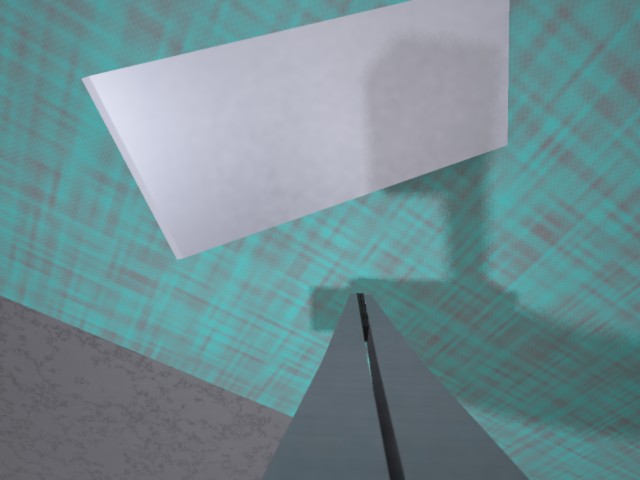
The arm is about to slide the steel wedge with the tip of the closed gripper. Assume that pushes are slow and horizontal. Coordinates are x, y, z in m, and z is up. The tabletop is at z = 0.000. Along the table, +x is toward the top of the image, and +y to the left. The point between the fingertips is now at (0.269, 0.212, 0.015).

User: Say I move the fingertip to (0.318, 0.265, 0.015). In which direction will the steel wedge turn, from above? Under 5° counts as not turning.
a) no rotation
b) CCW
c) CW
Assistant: c
